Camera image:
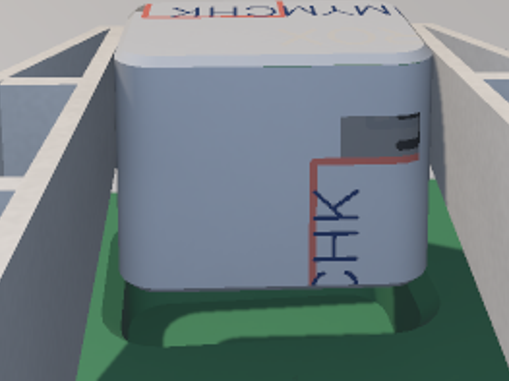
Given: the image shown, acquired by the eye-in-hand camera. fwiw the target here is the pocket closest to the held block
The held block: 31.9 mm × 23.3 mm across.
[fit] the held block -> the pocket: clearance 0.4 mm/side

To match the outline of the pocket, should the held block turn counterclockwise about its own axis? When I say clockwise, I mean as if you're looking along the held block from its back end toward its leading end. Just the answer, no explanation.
yes

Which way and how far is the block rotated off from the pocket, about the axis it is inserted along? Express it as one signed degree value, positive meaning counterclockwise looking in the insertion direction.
-3.0°

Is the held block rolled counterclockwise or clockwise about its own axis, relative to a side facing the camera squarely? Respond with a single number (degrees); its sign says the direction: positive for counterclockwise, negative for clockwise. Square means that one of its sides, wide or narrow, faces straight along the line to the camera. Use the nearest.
3.2

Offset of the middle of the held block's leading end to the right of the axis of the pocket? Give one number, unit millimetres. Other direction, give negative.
0

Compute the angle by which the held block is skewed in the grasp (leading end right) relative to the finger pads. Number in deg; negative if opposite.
0.2

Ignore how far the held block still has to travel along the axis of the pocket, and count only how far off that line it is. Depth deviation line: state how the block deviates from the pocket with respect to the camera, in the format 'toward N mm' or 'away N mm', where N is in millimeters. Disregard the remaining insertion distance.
toward 3 mm

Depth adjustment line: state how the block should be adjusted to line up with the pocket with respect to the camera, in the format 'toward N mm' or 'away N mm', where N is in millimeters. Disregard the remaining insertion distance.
away 3 mm

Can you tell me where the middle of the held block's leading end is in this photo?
(269, 236)

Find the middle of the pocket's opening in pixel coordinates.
(265, 266)

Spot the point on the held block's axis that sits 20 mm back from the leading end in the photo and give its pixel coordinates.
(269, 63)

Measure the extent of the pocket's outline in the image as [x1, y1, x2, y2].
[117, 211, 432, 337]

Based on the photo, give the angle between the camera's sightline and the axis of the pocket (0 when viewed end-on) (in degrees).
60.3°

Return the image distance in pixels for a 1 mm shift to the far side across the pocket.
4.6

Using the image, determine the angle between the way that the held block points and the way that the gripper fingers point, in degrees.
93.2°

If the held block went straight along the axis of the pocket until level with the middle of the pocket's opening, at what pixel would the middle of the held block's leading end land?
(269, 282)

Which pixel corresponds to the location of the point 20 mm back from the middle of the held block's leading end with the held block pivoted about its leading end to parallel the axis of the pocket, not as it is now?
(269, 63)
